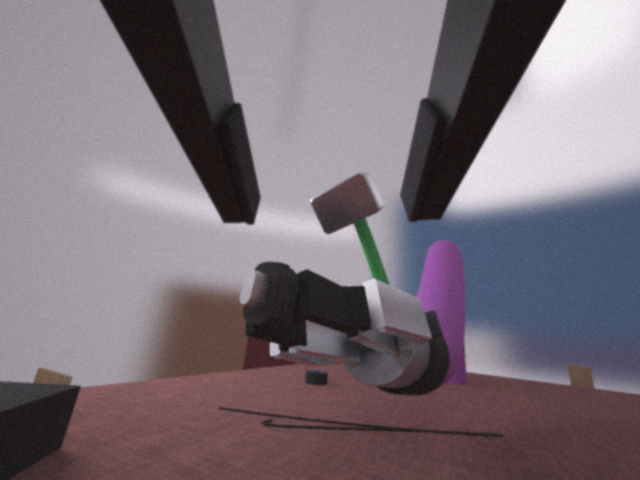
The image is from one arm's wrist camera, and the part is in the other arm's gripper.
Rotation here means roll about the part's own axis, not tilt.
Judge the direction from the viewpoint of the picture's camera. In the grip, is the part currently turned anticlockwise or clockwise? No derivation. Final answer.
clockwise

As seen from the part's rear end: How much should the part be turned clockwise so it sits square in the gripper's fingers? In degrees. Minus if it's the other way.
+17

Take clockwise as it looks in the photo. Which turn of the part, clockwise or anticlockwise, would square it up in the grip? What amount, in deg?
17° anticlockwise

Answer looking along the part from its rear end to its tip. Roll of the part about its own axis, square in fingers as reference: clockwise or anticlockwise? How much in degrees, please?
17° anticlockwise
